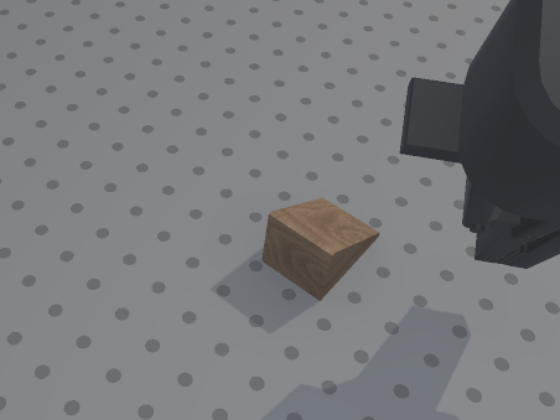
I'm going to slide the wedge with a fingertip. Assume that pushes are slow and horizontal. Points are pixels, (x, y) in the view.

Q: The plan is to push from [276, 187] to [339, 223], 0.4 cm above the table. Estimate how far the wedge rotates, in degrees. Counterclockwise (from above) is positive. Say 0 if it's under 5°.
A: -41

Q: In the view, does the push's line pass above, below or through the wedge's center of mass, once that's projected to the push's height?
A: Above it

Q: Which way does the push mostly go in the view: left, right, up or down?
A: right
